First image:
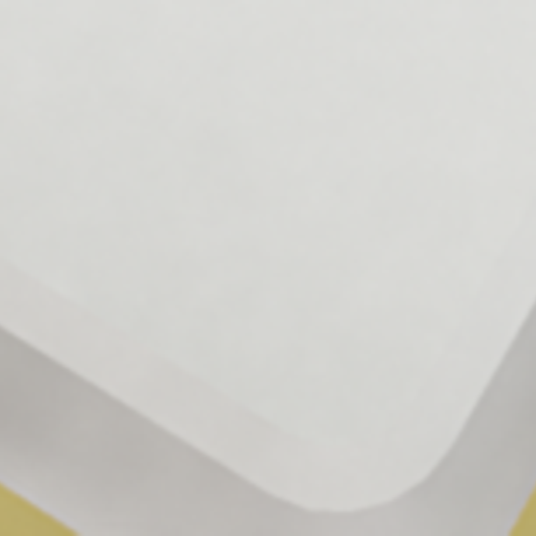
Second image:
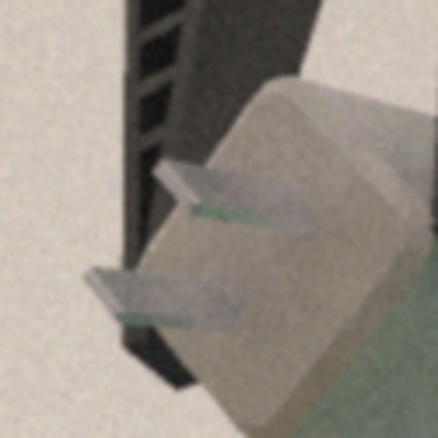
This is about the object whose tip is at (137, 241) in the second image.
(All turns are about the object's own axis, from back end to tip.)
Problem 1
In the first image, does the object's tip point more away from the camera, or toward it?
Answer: Away
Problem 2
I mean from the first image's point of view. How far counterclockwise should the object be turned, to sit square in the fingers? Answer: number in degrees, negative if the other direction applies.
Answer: 31
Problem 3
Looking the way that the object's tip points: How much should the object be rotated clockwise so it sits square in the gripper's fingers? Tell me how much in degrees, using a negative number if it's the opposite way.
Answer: -31
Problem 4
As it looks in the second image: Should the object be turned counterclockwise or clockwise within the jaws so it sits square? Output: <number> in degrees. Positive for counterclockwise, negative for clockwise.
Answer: -31
